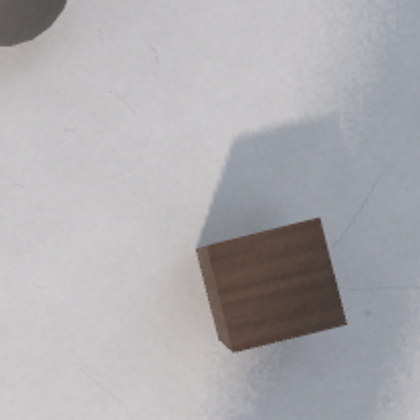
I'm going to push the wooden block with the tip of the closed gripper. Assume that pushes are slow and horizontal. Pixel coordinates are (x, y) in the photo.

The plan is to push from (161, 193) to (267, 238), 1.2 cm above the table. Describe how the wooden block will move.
It slides, and turns clockwise by about 15° (seen from above).
